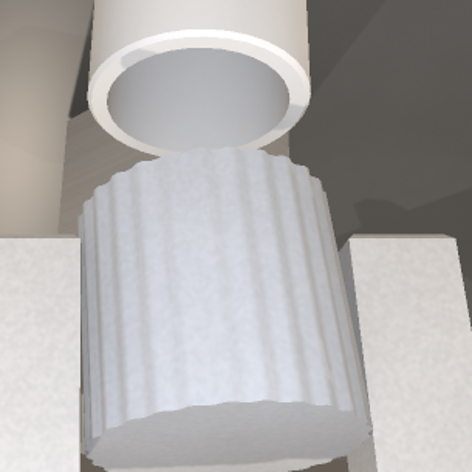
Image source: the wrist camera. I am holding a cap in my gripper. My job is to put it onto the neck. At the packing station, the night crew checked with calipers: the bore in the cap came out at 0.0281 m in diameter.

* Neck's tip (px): (196, 105)
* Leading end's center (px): (200, 221)
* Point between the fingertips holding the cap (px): (208, 247)
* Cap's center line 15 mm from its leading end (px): (212, 326)
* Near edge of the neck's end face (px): (197, 36)
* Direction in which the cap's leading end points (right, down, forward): [-0.03, -0.88, 0.46]
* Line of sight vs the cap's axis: 59 degrees
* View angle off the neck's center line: 56 degrees
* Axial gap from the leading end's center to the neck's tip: 10.4 mm
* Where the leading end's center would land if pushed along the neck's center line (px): (201, 151)

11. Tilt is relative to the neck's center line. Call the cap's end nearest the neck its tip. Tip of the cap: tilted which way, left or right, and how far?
6° to the left

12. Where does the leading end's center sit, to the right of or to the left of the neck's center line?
Right

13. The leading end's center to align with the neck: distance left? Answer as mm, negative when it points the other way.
0.7

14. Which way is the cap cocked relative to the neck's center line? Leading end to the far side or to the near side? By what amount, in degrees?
5 degrees to the far side

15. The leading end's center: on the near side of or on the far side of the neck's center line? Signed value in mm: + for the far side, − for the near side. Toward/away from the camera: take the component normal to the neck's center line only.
10.8

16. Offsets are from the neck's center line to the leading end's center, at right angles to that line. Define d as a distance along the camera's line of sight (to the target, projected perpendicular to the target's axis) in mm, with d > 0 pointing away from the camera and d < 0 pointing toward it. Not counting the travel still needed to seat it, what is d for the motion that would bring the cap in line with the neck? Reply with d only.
-10.8
